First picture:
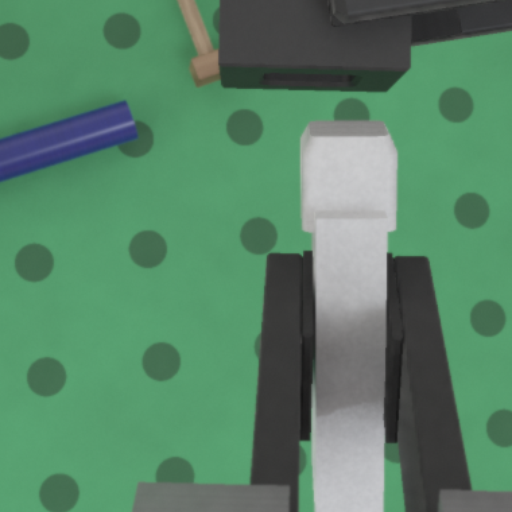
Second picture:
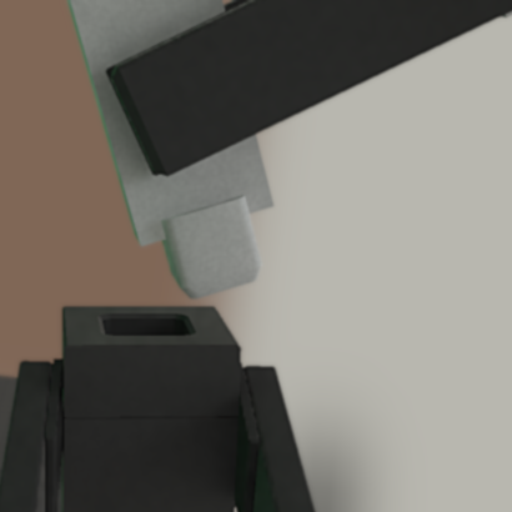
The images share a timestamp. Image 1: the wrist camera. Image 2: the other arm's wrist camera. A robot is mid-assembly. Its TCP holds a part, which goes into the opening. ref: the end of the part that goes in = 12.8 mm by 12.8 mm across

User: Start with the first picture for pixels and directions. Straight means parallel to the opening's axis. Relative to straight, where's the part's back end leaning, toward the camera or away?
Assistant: It's leaning away from the camera.
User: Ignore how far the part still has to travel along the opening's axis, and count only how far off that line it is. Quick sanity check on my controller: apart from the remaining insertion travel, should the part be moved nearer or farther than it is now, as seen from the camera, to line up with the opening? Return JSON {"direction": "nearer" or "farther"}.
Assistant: {"direction": "farther"}
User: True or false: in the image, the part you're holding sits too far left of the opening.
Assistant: False
